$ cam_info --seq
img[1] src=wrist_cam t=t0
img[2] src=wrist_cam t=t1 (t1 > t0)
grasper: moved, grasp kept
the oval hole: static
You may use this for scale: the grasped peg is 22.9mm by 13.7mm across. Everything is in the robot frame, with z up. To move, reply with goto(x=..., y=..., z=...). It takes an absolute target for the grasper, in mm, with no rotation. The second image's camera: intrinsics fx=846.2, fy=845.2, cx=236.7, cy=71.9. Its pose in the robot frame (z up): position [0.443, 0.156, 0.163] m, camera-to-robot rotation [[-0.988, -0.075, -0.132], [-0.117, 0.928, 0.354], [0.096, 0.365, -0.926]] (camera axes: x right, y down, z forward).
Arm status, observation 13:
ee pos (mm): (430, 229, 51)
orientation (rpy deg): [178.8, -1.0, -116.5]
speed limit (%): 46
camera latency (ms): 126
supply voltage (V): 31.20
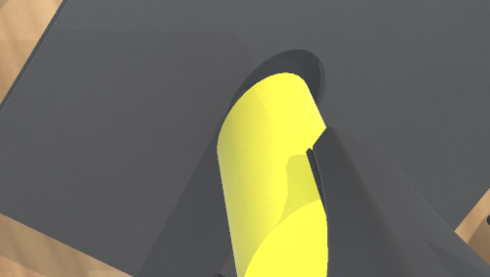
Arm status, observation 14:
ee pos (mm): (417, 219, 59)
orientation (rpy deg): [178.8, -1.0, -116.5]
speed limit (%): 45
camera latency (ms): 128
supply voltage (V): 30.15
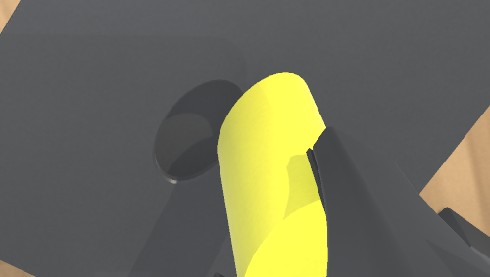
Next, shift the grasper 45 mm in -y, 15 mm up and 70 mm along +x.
goto(x=487, y=174, z=74)
